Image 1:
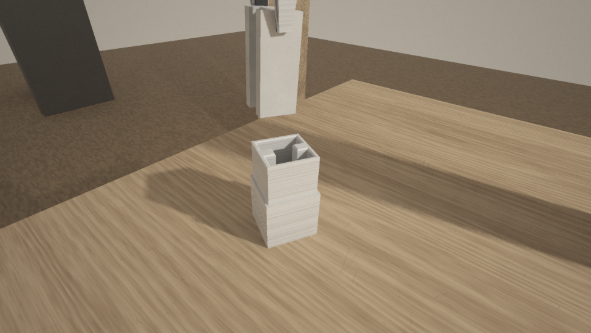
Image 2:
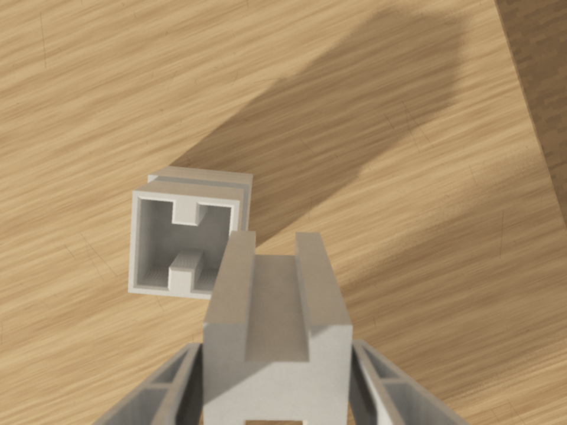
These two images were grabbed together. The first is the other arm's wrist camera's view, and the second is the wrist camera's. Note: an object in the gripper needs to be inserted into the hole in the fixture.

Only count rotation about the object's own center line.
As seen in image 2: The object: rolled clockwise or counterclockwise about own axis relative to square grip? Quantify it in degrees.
clockwise, 2 degrees
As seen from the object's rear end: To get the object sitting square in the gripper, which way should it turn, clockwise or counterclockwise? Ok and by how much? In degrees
counterclockwise, 2 degrees
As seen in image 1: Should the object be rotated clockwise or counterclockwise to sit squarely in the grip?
counterclockwise
